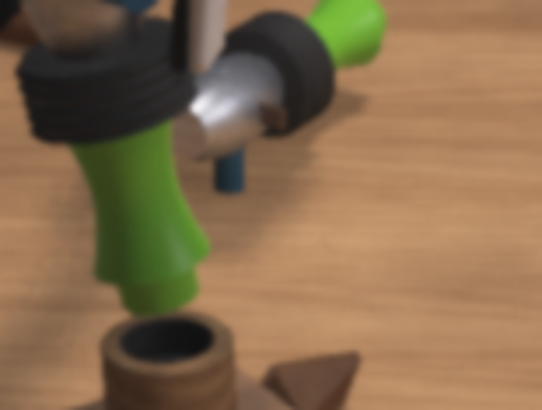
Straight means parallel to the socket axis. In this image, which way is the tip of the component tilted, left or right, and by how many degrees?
Right, 10 degrees

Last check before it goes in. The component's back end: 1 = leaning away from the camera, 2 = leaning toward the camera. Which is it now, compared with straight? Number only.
1

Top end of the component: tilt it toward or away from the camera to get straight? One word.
toward
